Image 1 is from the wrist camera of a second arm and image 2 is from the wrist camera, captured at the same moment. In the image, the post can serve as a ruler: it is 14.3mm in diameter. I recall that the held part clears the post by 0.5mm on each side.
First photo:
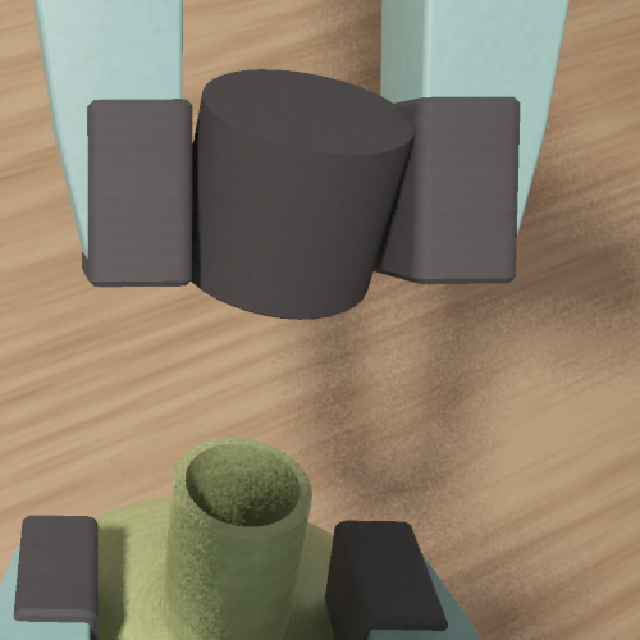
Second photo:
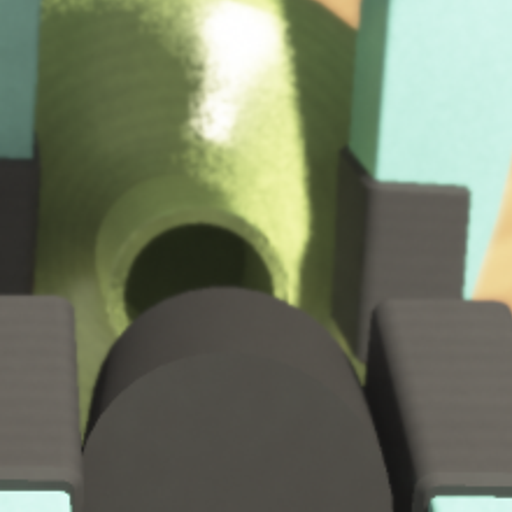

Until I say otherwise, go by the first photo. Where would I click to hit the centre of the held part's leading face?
[269, 266]
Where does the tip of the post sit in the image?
[242, 483]
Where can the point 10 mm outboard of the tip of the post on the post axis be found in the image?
[252, 410]
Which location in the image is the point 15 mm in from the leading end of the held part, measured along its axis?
[305, 117]
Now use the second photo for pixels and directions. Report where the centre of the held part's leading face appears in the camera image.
[228, 423]
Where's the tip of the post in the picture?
[199, 298]
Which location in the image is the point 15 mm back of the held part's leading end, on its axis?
[231, 503]
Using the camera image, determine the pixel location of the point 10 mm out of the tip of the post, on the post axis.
[213, 324]
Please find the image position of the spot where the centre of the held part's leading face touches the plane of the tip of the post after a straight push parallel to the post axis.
[192, 343]
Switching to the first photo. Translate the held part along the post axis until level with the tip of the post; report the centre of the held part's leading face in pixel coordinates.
[242, 459]
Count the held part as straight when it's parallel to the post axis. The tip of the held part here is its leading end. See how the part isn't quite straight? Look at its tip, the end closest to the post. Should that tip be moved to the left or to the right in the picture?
Right
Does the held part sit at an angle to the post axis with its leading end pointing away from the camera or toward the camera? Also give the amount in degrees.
Toward, 4.7°
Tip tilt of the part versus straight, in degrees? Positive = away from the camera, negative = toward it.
-4.7°
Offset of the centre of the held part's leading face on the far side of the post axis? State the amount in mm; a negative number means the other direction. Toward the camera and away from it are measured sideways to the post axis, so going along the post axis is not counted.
+3.5
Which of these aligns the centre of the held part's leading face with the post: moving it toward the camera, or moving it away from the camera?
Toward
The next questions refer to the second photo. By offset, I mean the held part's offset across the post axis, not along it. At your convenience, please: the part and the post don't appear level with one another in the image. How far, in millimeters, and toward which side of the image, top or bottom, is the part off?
Toward the bottom, 3.5 mm
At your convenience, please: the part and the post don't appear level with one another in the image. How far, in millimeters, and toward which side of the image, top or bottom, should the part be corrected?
Toward the top, 3.5 mm
